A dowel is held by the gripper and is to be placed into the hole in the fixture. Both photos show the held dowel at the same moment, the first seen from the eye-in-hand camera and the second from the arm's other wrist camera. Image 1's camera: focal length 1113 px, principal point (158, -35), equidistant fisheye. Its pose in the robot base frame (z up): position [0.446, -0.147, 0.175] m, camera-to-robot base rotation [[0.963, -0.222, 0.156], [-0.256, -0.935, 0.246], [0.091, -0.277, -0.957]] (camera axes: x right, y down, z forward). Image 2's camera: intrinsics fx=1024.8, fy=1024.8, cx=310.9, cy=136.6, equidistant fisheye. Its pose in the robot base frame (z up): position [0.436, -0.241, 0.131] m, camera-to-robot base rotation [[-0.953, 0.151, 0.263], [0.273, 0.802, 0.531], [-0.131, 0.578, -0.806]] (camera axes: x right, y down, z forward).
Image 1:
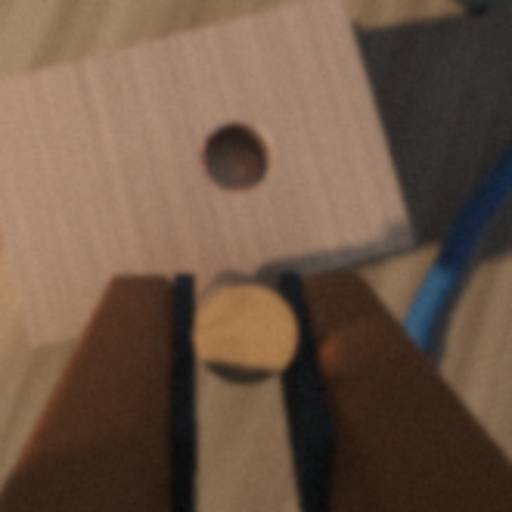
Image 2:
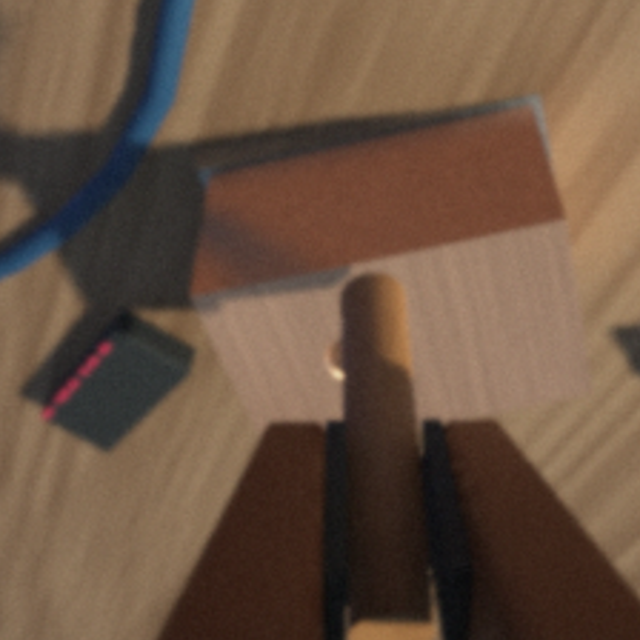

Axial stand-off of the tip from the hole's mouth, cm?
0.7 cm

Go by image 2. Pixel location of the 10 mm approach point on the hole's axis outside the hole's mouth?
(359, 410)

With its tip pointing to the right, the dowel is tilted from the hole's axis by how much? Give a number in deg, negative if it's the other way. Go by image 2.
-1

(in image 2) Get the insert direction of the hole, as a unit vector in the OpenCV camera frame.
[0.02, -0.56, 0.83]

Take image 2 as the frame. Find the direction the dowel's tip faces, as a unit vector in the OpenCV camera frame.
[0.00, -0.55, 0.83]

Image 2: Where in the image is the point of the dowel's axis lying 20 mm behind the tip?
(379, 416)

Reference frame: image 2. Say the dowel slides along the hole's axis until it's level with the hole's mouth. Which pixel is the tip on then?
(370, 259)

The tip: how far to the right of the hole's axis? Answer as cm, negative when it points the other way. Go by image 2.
0.2

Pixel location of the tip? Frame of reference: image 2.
(372, 296)

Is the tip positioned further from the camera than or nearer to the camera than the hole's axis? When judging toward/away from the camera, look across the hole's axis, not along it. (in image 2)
nearer

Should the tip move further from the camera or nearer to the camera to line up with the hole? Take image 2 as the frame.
further

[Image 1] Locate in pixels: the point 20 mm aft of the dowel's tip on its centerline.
(234, 313)

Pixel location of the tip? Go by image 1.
(229, 302)

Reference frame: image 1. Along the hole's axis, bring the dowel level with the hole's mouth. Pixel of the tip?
(227, 299)

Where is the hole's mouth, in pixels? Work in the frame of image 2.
(358, 358)

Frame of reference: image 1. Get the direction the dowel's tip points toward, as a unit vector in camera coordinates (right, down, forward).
[0.04, 0.24, 0.97]

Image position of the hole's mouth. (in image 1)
(237, 156)
